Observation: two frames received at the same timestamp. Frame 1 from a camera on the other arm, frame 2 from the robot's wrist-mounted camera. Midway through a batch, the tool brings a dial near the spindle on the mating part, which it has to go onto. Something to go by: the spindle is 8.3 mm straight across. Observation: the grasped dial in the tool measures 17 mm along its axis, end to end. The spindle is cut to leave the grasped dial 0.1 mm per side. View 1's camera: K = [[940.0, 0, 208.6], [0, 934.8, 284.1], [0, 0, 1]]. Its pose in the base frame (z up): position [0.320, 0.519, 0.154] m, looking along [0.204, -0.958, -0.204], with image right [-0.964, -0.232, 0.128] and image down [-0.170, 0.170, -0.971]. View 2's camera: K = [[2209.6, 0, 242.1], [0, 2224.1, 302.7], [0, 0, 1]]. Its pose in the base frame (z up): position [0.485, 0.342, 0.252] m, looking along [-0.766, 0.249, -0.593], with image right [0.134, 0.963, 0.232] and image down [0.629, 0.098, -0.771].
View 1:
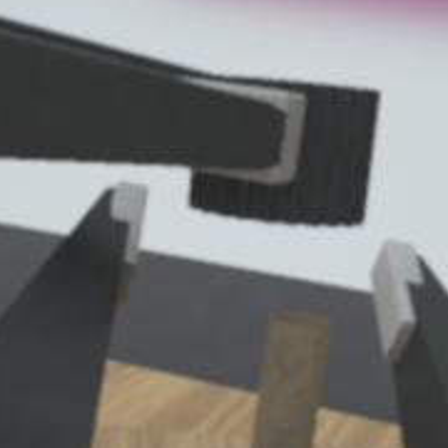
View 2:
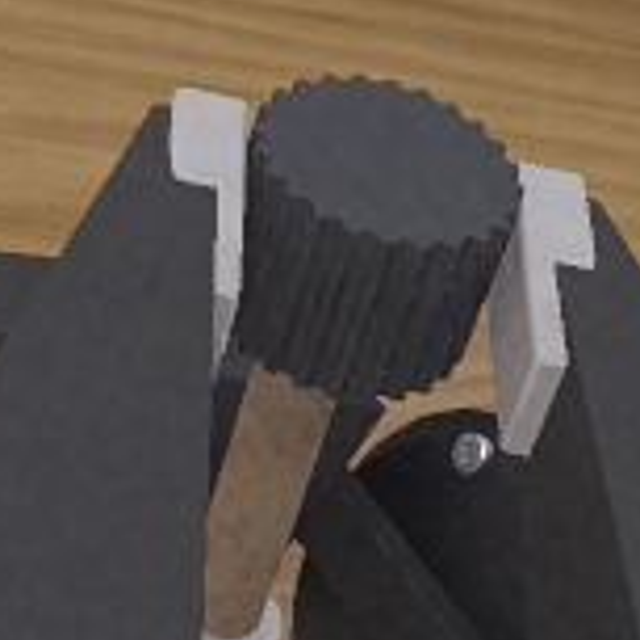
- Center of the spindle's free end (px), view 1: (301, 318)
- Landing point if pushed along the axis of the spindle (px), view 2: (300, 423)
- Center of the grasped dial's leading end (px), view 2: (337, 311)
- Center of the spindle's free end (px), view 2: (294, 383)
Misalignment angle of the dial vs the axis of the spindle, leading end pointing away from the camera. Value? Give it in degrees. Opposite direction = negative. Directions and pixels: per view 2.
2.2
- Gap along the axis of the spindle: 13 mm
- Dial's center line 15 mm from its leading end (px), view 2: (383, 175)
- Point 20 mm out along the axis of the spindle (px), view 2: (350, 211)
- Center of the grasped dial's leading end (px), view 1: (275, 213)
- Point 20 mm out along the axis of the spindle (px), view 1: (324, 168)
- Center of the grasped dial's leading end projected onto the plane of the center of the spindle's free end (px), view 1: (261, 310)
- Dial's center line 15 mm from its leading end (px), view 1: (287, 98)
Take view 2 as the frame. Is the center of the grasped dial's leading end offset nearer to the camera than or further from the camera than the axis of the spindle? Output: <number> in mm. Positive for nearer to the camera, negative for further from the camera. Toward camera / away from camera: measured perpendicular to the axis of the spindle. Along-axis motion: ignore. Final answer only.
5
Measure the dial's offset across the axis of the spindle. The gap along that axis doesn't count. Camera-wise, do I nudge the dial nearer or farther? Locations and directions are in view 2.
farther
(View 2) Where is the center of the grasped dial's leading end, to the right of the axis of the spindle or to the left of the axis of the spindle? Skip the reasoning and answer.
Right
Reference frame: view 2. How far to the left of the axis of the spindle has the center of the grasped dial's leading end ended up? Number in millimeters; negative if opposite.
-2
